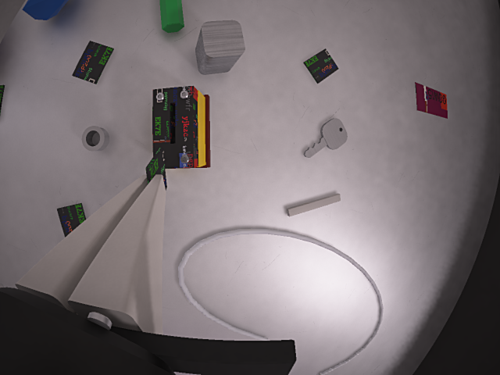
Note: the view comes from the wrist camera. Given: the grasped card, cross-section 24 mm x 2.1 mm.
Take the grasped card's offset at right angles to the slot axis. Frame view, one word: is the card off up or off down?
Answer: down
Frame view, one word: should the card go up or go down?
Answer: up
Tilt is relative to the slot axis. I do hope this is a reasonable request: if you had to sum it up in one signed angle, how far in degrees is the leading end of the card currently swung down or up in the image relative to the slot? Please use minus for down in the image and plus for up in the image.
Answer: +16°
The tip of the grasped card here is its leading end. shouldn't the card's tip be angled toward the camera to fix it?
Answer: yes
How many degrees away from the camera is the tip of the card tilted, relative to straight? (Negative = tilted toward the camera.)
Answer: 9°
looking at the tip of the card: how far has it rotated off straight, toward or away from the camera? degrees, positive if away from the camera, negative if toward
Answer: +9°
